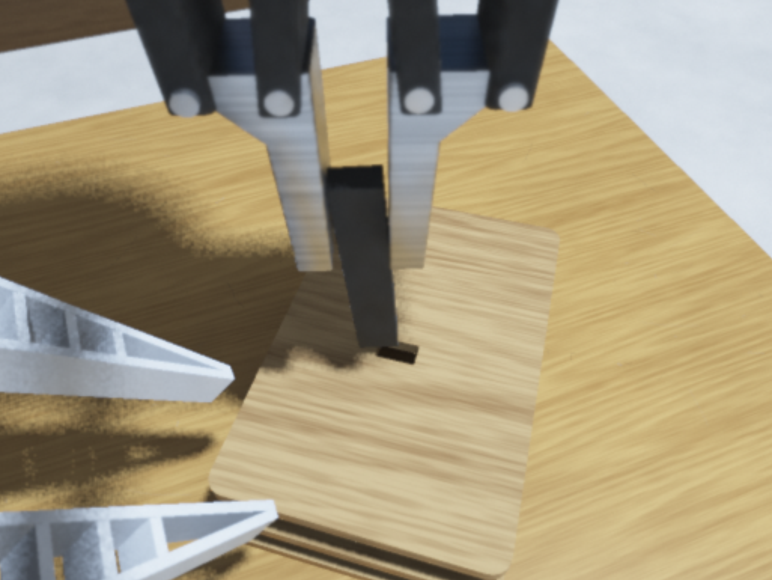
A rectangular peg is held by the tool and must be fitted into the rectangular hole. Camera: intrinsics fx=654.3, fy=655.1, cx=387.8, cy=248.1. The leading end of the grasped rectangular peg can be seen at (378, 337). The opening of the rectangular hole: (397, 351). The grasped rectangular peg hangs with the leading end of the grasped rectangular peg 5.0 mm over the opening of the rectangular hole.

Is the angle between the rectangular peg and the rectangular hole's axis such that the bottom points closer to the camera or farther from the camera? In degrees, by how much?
farther, 9°
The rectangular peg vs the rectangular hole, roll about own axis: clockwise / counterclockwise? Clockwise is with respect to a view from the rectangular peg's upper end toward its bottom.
counterclockwise
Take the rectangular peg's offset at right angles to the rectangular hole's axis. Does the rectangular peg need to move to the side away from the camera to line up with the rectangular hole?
No
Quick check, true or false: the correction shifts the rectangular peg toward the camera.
True
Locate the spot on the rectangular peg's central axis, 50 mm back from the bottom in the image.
(364, 241)
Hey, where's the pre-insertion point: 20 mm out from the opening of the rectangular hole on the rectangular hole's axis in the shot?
(397, 309)
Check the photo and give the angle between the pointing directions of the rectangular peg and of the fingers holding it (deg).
10°
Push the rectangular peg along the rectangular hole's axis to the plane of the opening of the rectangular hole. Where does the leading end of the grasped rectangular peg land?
(378, 347)
